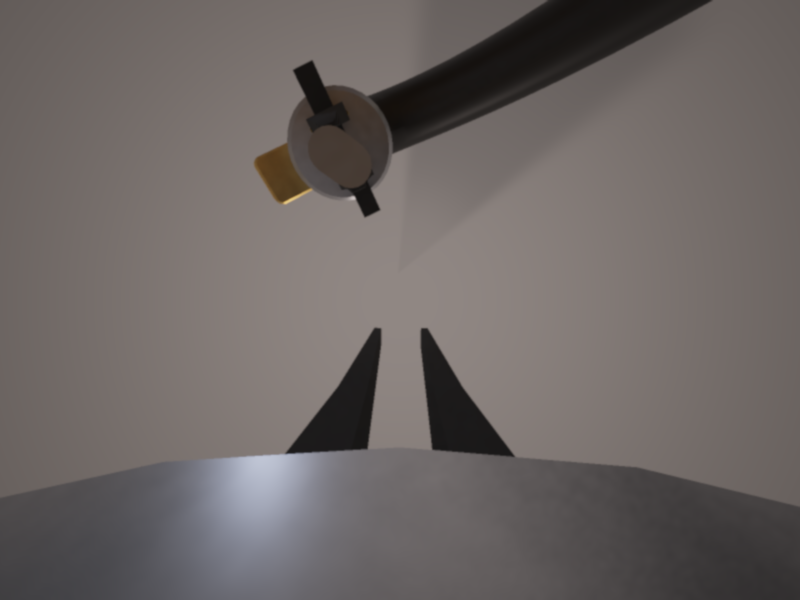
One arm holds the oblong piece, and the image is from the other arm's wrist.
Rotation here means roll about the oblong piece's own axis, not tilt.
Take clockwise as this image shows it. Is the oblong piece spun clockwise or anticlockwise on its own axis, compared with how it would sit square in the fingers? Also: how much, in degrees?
anticlockwise, 30°
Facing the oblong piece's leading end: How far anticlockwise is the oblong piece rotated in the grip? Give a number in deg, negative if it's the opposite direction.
30
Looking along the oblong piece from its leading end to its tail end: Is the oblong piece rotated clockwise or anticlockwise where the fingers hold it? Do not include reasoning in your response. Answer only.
anticlockwise
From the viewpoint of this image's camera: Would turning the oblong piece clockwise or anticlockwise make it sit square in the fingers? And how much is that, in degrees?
clockwise, 30°
